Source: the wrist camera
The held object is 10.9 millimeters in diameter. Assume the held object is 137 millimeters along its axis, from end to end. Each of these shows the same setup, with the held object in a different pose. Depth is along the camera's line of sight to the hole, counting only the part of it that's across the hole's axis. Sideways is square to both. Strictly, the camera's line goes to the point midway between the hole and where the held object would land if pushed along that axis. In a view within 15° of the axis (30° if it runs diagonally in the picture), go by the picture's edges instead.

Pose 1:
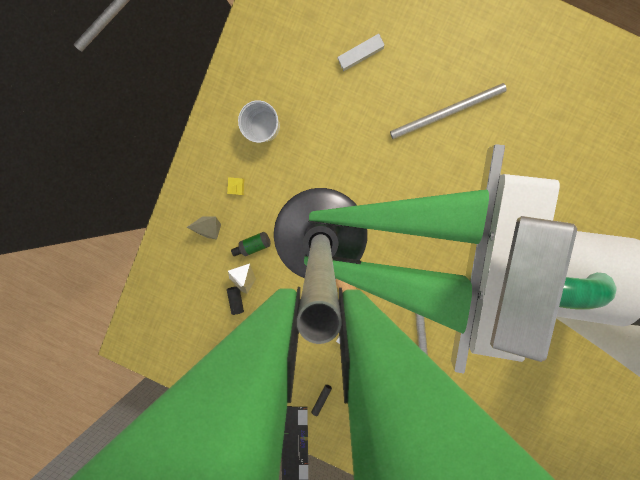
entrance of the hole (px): (320, 243)
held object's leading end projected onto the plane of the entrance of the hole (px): (320, 243)

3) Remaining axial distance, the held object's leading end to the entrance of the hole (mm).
Can't tell exactly when looking along the axis: probably 0 to 17 mm. A side view would settle it.

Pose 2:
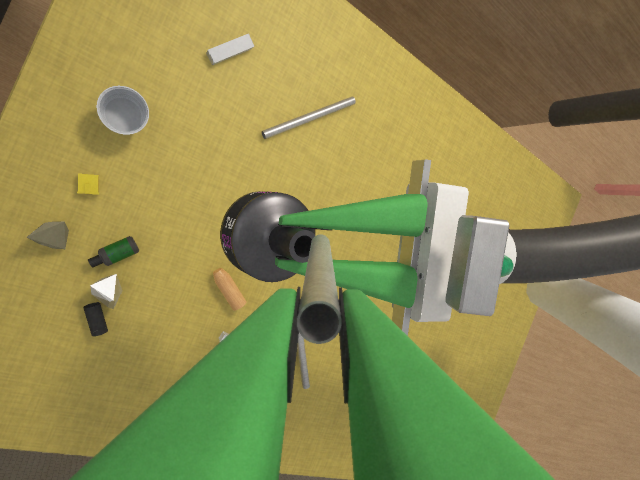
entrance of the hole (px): (304, 246)
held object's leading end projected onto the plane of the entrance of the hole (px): (304, 239)
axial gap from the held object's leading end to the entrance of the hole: 20.0 mm

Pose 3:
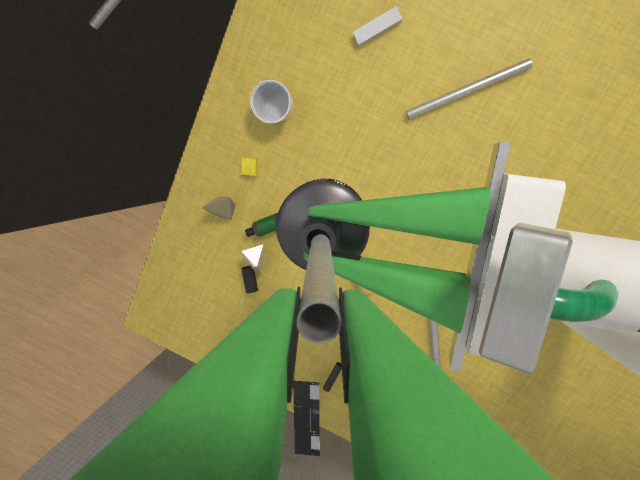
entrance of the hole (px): (318, 240)
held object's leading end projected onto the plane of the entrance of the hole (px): (320, 243)

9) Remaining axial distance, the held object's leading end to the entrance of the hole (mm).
Can't tell exactly when looking along the axis: probably 0 to 18 mm. A side view would settle it.

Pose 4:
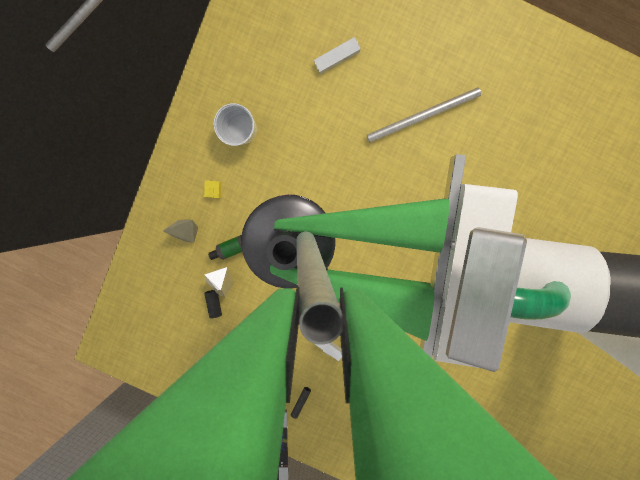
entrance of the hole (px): (284, 252)
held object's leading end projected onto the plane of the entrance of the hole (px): (305, 240)

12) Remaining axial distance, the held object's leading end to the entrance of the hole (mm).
Can't tell exactly when looking along the axis: probably 0 to 17 mm. A side view would settle it.

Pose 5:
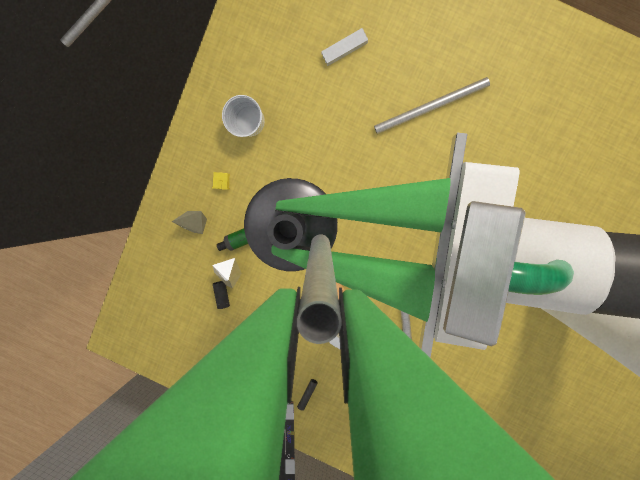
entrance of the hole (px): (285, 232)
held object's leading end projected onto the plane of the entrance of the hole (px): (320, 243)

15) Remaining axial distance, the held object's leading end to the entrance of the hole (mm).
Can't tell exactly when looking along the axis: probably 0 to 20 mm. A side view would settle it.

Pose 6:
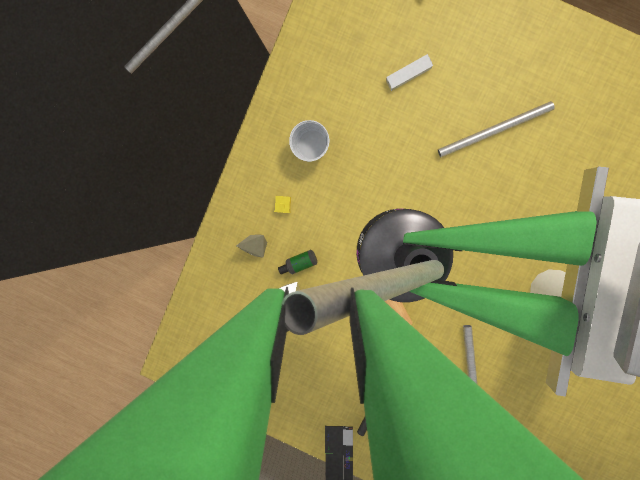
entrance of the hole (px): (421, 266)
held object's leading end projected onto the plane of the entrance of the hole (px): (427, 265)
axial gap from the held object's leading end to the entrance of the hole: 13.0 mm

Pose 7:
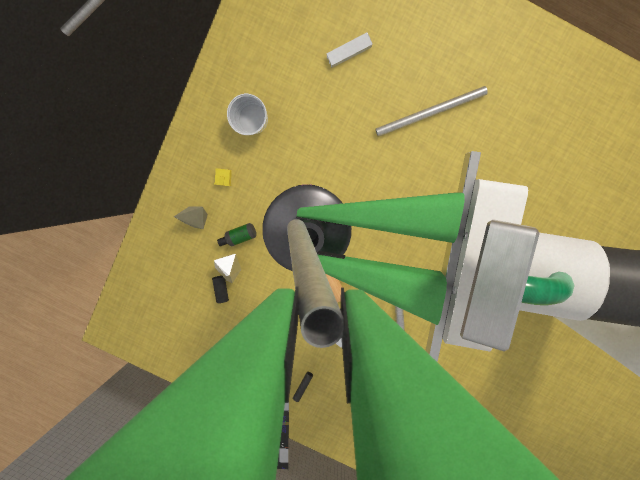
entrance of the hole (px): (307, 239)
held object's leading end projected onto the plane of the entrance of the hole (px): (297, 225)

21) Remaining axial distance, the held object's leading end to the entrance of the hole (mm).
Can't tell exactly when looking along the axis: probably 8 to 34 mm. A side view would settle it.

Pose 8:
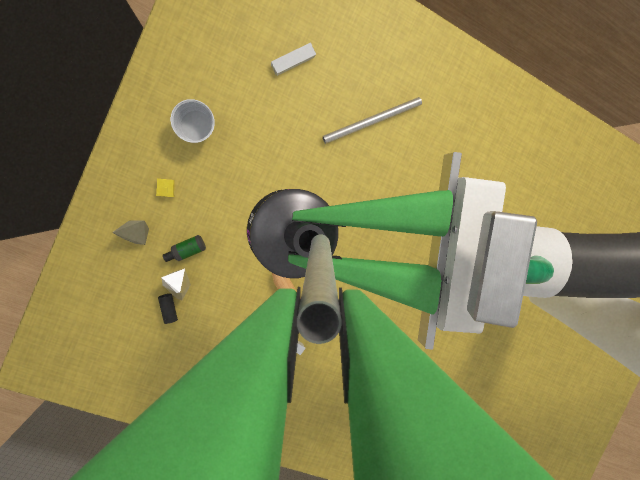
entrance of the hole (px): (309, 241)
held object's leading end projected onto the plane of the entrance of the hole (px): (313, 240)
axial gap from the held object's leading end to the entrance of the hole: 15.8 mm
